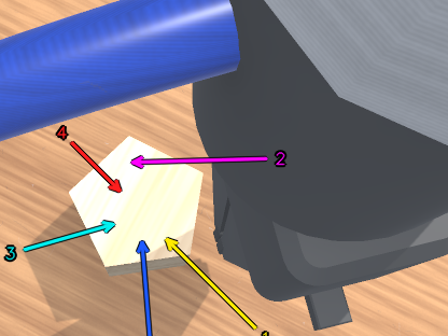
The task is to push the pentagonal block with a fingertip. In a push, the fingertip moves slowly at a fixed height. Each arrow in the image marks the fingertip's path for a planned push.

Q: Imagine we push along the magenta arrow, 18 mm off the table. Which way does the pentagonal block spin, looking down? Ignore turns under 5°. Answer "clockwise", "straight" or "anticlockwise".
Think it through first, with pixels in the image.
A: The push goes from [265, 158] to [133, 162].
In the image, it goes mostly left.
The center of mass is at [139, 212].
The push's line passes above the center of mass.
Pushing left, above the center of mass, turns it counterclockwise.
Answer: anticlockwise
